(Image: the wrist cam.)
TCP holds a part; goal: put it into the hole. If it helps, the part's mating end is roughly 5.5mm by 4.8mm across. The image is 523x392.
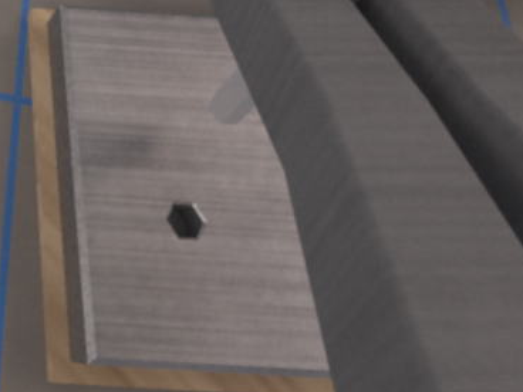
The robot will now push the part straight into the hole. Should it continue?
Not yet. Swing the part's tail end 9.7° toward the bottom of the picture, pivoting on its tip. Roll it 3.0° clockwise, as seen from its tail end. Move the part 12.9 mm toward the bottom of the picture and 9.8 mm nearer to the camera. Then slide it straight in.
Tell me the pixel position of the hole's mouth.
(186, 220)
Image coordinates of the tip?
(224, 111)
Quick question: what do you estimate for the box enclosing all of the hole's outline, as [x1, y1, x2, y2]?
[169, 203, 203, 237]
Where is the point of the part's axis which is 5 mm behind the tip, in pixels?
(236, 97)
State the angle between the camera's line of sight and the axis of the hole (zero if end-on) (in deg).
26.0°
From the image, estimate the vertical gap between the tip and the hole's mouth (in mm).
11.8 mm
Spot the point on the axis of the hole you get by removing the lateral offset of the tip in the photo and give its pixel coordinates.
(219, 210)
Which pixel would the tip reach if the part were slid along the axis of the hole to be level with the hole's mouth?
(192, 128)
